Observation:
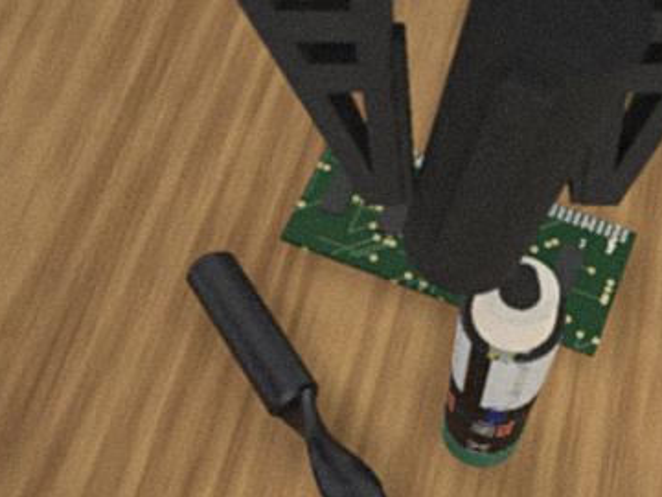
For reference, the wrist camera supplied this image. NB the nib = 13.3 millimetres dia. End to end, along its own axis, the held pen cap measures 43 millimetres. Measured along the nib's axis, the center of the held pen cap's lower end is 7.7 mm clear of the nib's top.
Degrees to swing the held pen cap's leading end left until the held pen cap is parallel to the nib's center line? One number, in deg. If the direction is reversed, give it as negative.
-9
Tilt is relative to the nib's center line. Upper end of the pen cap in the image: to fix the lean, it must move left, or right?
left
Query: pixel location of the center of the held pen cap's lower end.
(462, 241)
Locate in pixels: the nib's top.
(524, 274)
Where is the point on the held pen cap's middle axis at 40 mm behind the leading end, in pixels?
(557, 23)
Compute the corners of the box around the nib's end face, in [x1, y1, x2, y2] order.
[511, 262, 538, 286]
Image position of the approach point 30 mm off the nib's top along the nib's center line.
(562, 139)
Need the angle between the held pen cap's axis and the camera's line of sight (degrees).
32°
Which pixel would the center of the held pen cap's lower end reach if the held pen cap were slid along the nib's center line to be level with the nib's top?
(458, 269)
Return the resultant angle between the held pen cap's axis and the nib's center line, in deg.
9°
